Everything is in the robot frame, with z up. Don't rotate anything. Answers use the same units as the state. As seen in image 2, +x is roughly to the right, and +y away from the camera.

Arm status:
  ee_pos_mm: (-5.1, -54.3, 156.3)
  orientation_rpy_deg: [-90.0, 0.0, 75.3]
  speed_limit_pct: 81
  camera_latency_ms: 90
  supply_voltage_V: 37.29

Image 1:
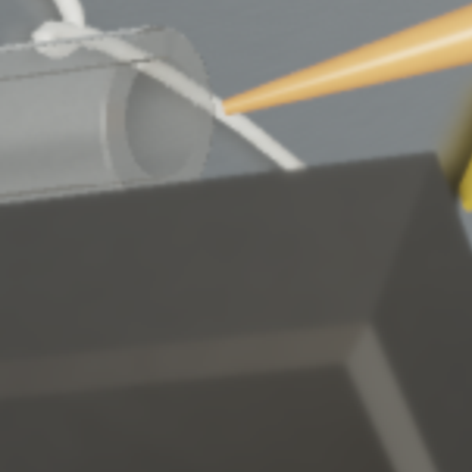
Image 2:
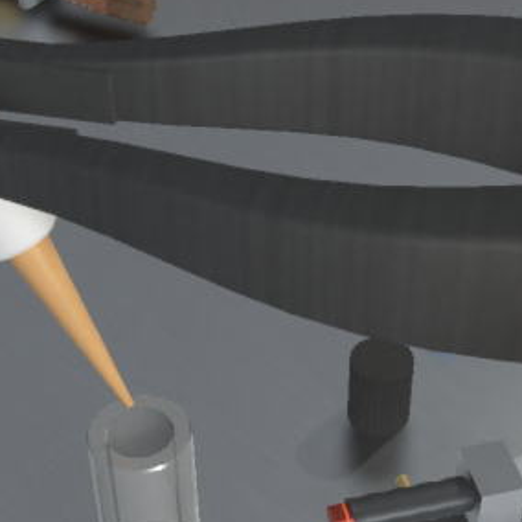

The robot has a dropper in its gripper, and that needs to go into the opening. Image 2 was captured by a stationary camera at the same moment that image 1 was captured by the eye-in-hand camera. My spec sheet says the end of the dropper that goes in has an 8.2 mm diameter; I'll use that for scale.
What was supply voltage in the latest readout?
37.29 V

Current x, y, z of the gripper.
(-5.1, -54.3, 156.3)

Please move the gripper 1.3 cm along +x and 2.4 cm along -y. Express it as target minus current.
(13.0, -24.0, 0.0)
